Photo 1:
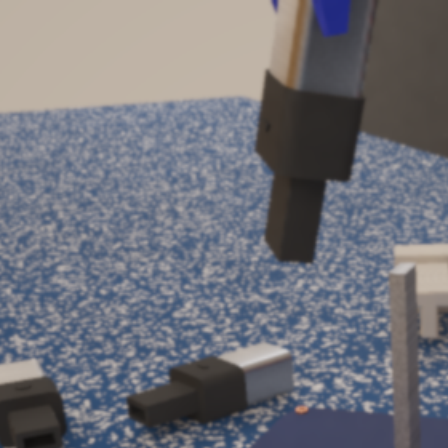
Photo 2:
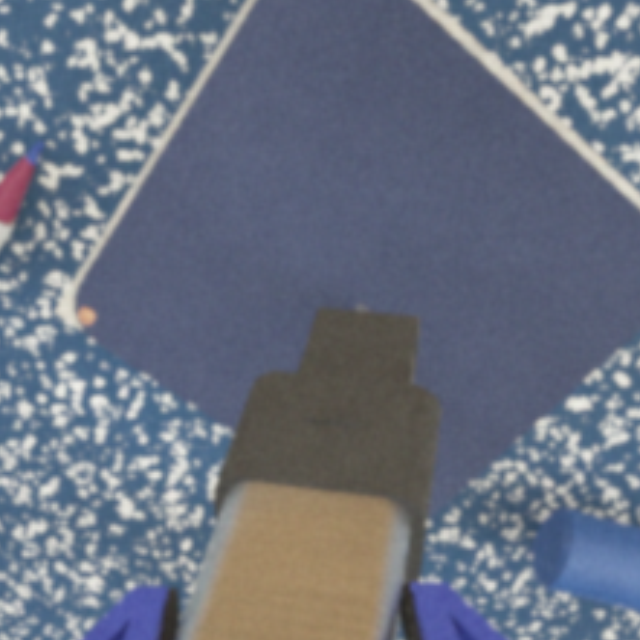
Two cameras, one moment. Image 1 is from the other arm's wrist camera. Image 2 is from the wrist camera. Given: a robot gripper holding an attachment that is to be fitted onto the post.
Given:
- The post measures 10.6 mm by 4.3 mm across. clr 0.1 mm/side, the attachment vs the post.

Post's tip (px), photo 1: [402, 268]
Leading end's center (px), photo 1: [287, 252]
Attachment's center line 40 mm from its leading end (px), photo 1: [313, 88]
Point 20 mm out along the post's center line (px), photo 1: [400, 191]
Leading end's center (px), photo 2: [367, 335]
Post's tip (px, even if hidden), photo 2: [375, 472]
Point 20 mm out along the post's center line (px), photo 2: [378, 542]
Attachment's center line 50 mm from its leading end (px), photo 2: [303, 601]
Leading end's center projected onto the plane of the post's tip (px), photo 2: [367, 312]
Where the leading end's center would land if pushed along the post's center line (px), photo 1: [290, 285]
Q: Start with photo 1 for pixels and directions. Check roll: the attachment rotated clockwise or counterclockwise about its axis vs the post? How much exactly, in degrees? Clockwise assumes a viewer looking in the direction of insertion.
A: Counterclockwise, 38 degrees
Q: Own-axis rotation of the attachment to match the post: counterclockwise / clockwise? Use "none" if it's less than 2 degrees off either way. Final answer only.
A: Clockwise
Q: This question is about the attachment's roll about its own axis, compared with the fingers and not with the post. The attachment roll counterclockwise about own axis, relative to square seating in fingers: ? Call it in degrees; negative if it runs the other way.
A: 2
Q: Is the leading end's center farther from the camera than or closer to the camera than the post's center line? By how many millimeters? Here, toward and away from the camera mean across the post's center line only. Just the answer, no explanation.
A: Closer, 12 mm
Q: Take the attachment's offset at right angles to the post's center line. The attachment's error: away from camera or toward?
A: Toward the camera.
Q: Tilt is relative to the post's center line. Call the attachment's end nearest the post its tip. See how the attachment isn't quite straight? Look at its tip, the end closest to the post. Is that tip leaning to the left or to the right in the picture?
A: Left
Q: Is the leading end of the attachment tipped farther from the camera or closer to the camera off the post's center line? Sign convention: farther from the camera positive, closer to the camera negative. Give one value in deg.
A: 5
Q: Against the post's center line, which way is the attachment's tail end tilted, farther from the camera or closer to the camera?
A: Closer
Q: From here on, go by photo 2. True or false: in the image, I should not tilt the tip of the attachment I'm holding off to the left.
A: False
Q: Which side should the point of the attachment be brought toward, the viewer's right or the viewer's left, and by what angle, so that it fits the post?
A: The viewer's left, 9°
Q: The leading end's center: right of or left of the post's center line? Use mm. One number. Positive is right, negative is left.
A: -1
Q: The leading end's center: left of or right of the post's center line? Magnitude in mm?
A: Left, 1 mm
